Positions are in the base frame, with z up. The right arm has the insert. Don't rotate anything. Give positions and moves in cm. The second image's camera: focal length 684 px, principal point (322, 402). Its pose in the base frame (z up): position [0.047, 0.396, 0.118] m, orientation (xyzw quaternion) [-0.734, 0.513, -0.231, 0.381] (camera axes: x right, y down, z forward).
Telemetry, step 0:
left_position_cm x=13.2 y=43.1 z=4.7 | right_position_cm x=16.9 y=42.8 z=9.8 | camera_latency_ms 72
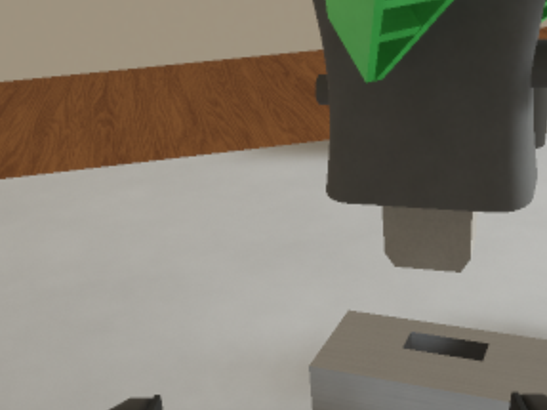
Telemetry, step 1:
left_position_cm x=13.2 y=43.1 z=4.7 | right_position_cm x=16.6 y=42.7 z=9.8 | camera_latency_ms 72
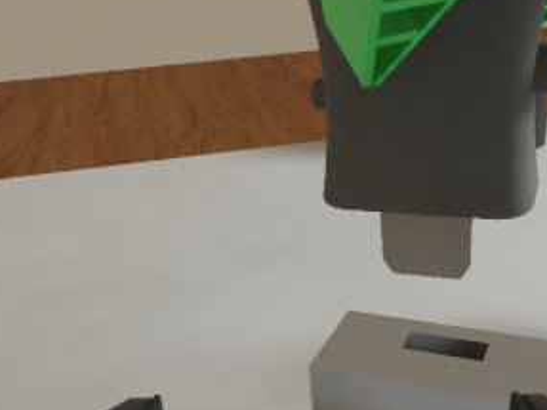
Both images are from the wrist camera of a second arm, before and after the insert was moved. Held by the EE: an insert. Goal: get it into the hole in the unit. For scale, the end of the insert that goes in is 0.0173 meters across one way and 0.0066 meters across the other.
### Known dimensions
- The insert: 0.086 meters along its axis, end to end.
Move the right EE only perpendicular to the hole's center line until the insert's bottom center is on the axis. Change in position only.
x=0.5 y=-0.3 z=0.0
